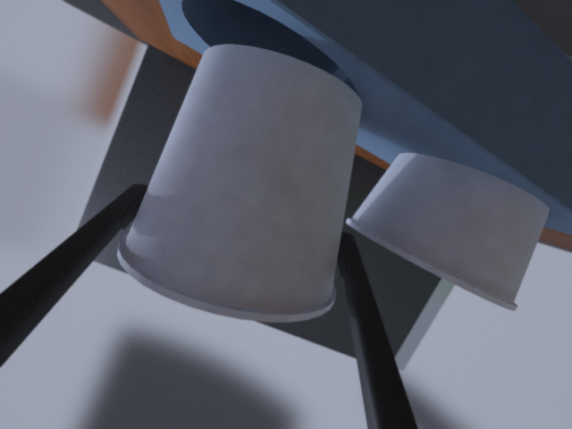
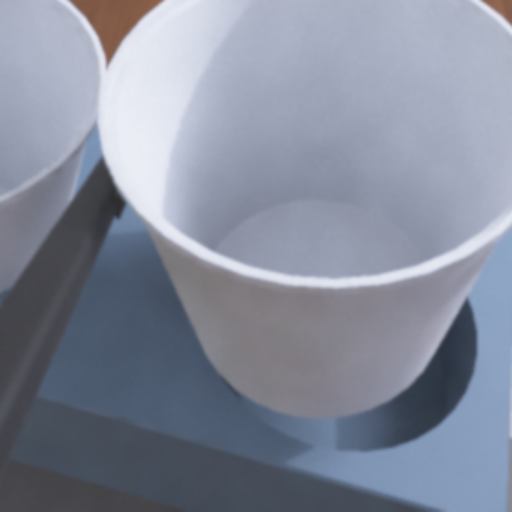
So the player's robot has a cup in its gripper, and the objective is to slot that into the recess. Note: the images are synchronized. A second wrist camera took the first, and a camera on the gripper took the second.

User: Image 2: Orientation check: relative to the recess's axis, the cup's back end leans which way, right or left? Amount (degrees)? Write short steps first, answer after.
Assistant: Leading end at (318, 297)
50 mm back along its center line: (324, 140)
If it were straight, that would be at (371, 137)
The difference has a component of 42.7 px left
At about 5.82 px/mm, that's 42.7 / 5.82 = 7.3 mm
Its back end leans asin(7.3 / 50) = 8° that way, so its leading end points right
Answer: 8° left
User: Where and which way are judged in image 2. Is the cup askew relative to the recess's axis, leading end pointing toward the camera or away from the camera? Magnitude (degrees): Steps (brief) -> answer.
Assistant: Leading end at (318, 297)
50 mm back along its center line: (324, 140)
If it were straight, that would be at (371, 137)
The difference has a component of 15.8 px toward the camera
At about 4.14 px/mm, that's 15.8 / 4.14 = 3.8 mm
Its back end leans asin(3.8 / 50) = 4° that way, so its leading end points away from the camera
Answer: 4° away
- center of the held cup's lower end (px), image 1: (283, 88)
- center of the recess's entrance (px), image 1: (273, 66)
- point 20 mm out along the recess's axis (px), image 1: (247, 124)
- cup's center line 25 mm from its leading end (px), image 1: (263, 162)
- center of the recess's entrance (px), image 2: (341, 313)
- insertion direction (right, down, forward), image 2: [-0.17, 0.72, 0.67]
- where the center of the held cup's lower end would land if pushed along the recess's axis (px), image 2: (314, 309)
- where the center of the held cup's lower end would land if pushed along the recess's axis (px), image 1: (289, 75)
